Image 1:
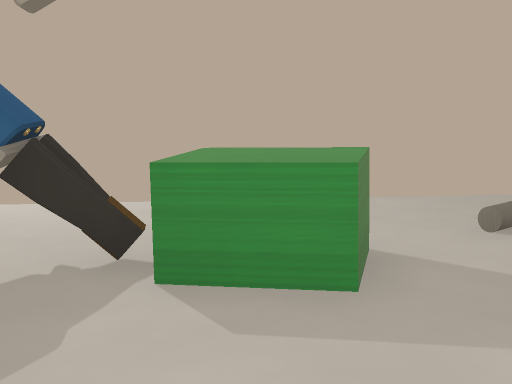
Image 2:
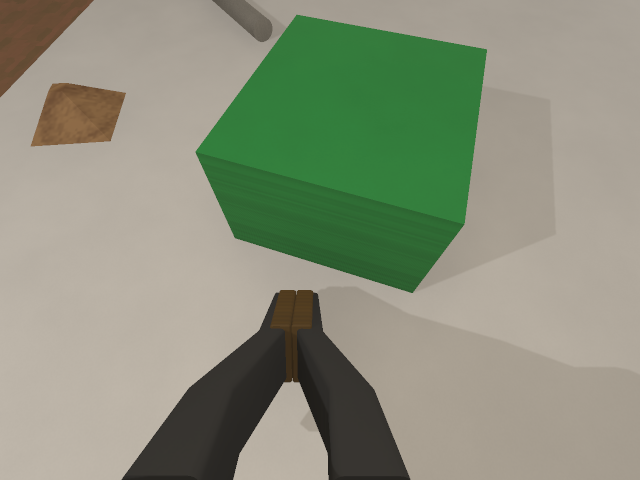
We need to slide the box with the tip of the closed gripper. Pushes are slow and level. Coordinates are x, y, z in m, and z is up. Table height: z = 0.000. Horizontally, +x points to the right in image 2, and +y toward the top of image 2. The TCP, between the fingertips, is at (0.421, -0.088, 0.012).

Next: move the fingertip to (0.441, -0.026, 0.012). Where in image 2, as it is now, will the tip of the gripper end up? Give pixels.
(335, 206)

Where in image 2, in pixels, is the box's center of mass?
(352, 149)

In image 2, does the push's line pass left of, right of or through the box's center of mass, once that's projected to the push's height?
Through it

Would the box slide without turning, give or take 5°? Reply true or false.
true

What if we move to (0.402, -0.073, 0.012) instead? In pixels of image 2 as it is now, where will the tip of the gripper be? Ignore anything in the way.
(258, 283)

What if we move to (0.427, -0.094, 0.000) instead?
(310, 334)

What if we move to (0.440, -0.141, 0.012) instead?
(341, 451)

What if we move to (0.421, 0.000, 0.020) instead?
(301, 160)

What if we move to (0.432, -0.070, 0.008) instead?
(320, 282)

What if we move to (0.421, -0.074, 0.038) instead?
(294, 262)
